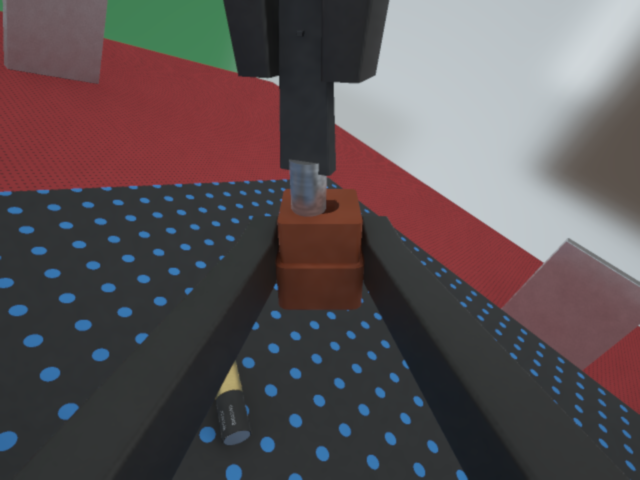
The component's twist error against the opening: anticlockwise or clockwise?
The twist error is clockwise.
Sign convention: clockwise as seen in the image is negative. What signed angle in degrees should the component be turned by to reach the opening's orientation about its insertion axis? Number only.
22
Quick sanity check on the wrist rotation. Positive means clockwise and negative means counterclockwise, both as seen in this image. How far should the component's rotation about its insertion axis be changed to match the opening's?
-22°
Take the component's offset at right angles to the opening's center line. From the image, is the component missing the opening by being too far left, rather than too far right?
Yes
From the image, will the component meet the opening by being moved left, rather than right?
No
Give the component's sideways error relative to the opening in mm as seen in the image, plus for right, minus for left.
-3 mm
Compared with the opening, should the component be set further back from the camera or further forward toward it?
Further back
